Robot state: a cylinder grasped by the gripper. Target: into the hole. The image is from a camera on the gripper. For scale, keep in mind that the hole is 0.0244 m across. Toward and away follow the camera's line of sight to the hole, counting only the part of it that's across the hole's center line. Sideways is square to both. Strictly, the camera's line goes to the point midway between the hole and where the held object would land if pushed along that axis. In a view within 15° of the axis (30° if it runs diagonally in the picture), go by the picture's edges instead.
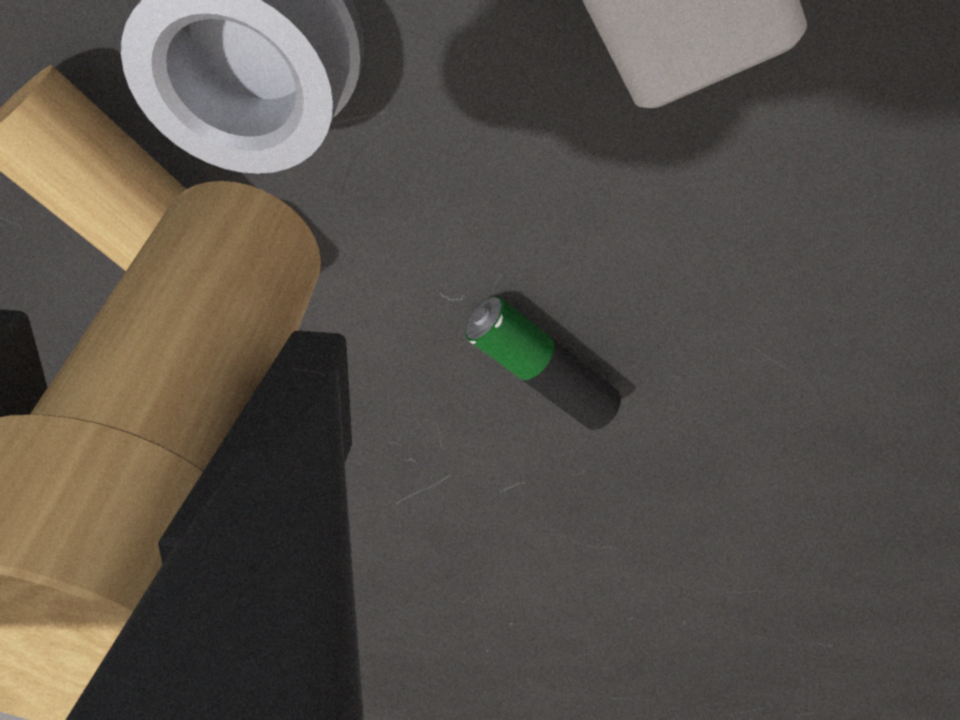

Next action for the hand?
Swing the cylinder's rear end 3° to the right and 5° away from the viewer, pivoting on its tip. Move the cylinder 13 mm to the left and 10 mm away from the viewer. Then slide it straight in.
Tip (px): [242, 249]
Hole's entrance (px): [228, 87]
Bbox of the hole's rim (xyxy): [162, 25, 292, 142]
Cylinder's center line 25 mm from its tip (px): [182, 367]
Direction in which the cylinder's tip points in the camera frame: [0.09, -0.69, 0.72]
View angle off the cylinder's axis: 42°
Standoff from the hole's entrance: 46 mm
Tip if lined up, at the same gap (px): [138, 251]
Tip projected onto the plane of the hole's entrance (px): [313, 82]
